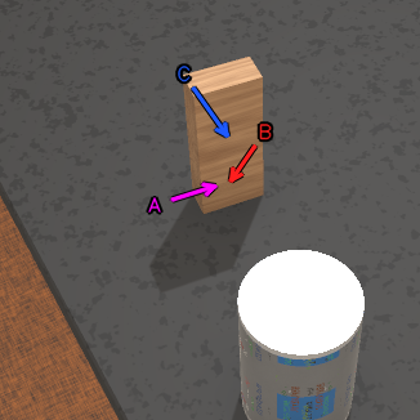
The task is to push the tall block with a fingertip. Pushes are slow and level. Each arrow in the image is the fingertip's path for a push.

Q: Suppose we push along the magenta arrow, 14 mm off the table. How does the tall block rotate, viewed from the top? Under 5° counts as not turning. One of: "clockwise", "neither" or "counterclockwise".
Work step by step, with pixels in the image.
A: The push goes from [172, 199] to [214, 186].
In the image, it goes mostly right.
The center of mass is at [225, 138]. Projected to the push's height, it's at [227, 182].
The push's line passes through the center of mass.
Pushing right, through the center of mass, slides it with almost no turn.
Answer: neither
